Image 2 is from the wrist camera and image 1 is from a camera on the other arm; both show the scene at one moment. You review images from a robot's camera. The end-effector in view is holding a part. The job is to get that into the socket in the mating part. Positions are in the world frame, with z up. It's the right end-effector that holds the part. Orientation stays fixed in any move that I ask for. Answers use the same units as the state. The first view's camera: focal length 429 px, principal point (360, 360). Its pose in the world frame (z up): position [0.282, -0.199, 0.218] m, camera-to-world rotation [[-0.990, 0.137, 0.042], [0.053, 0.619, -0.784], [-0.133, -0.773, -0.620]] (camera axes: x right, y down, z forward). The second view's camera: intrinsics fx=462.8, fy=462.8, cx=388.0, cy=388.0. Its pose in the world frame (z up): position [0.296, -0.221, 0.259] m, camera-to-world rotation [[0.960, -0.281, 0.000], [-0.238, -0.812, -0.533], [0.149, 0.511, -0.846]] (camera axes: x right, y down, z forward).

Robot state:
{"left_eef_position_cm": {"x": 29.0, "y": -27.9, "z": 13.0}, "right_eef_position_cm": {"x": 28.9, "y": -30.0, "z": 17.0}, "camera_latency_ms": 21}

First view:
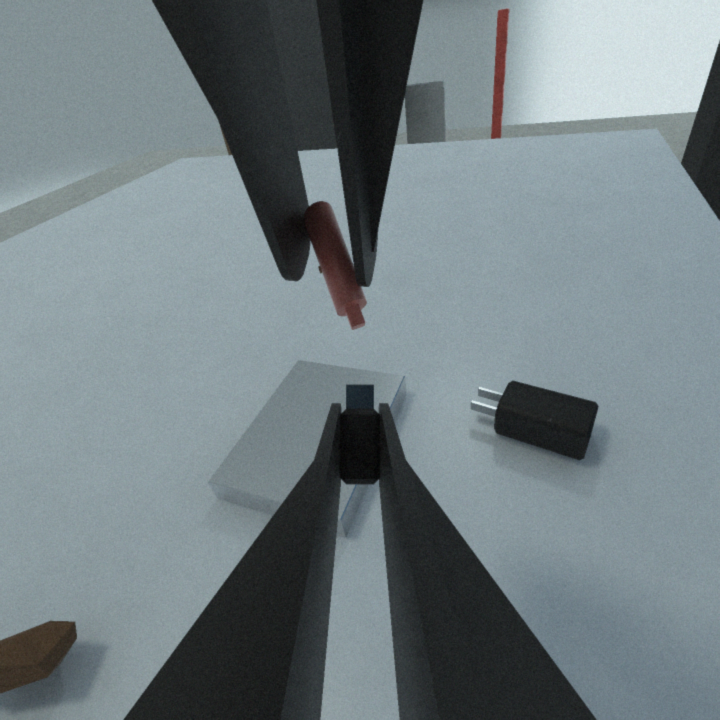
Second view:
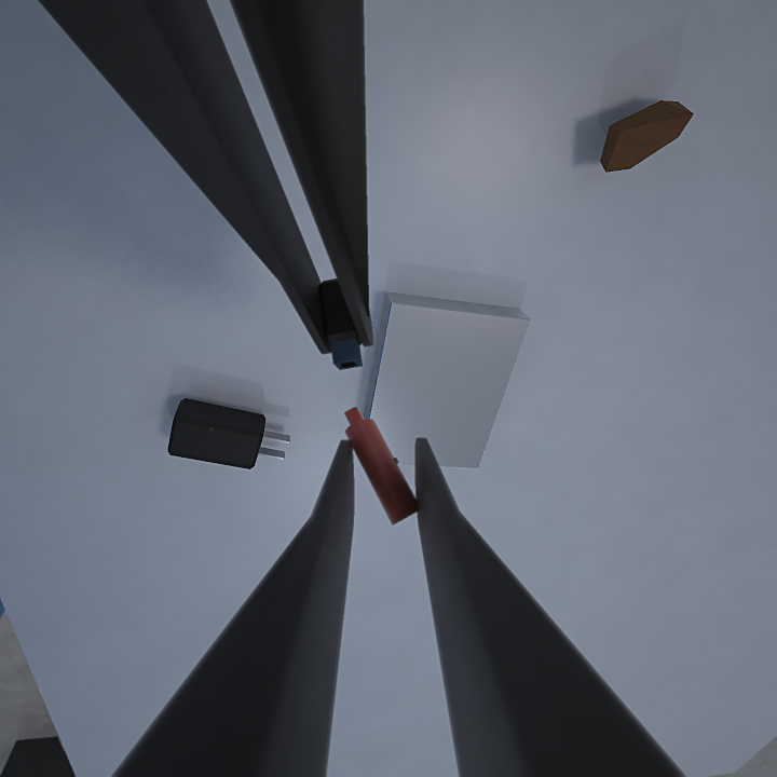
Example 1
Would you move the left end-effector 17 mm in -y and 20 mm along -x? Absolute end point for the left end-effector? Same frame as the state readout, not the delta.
{"x": 27.0, "y": -29.6, "z": 13.0}
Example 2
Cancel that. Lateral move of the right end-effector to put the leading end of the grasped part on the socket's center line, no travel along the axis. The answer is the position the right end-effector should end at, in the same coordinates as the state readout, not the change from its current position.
{"x": 28.9, "y": -30.5, "z": 16.5}
